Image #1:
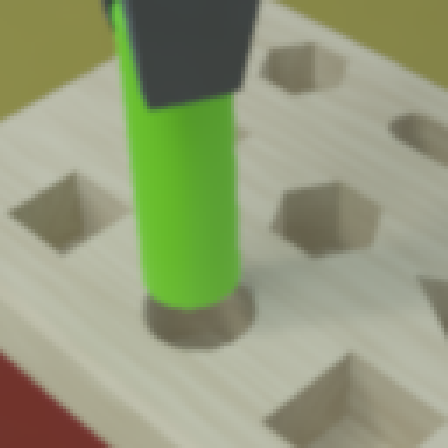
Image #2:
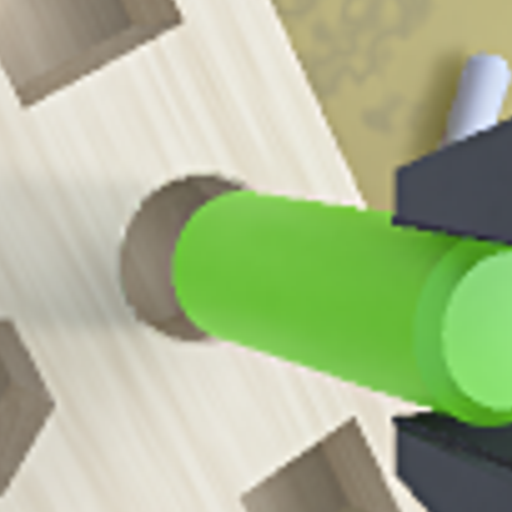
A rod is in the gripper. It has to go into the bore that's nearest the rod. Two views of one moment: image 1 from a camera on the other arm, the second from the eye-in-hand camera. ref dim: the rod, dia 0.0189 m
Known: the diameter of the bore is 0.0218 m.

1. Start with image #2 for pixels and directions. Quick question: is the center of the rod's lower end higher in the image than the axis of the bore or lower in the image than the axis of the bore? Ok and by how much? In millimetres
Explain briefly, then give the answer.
Leading end at [235, 264], bore at [201, 258]
Gap along the axis ≈ 7.9 mm
Pushed straight in, it lands at [210, 257]
Its miss has a component of 2.8 px toward the top of the picture
Scale that way ≈ 7.71 px/mm
Offset = 2.8 / 7.71 = 0.4 mm
Final answer: higher, 0.4 mm
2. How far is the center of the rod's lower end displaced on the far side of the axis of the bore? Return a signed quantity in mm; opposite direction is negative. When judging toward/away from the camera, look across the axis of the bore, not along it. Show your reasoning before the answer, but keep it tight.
Image #2: leading end at [235, 264], bore at [201, 258]
Image #1: leading end at [191, 279], bore at [200, 307]
Let g be the gap along the axis, d the offset away from image #2's camera, and s the offset downward in image #2
s ≈ -0.4 mm
In image #2 it looks 4.4 mm out along the axis: 0.41 g + 0.91 d = 4.4
In image #1 it looks 5.3 mm out along the axis: 0.71 g + 0.03 d + 0.71 s = 5.3
Solving: g = 7.8 mm, d = 1.3 mm
Final answer: 1.3
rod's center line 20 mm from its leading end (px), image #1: [186, 199]
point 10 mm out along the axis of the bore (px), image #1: [198, 270]
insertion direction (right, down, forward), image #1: [0.07, 0.72, 0.69]
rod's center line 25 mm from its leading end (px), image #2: [326, 286]
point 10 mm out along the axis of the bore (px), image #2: [232, 266]
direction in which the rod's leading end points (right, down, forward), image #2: [-0.49, 0.01, 0.87]
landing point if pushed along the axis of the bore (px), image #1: [193, 309]
